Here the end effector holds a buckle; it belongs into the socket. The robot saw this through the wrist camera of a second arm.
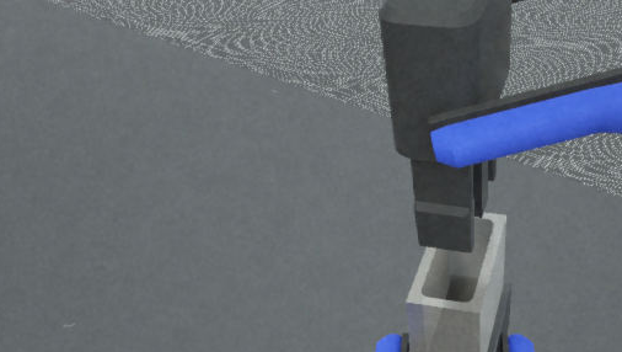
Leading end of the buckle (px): (459, 207)
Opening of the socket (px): (459, 255)
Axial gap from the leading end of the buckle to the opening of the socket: 12.3 mm
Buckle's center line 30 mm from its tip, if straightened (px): (456, 10)
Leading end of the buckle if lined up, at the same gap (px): (458, 197)

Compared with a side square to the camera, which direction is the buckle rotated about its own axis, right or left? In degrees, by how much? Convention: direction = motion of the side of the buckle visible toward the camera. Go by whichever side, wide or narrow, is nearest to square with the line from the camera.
Left, 15 degrees

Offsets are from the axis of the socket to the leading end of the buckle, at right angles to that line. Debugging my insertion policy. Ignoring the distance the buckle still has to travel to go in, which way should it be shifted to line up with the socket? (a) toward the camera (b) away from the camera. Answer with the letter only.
b

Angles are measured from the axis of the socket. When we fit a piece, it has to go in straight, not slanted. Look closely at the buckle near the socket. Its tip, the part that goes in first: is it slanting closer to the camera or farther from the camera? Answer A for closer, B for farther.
B

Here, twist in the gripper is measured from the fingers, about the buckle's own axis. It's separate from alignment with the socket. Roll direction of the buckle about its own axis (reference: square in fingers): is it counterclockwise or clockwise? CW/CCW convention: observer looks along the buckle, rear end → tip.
Clockwise

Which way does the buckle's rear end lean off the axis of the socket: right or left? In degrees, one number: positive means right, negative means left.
-1
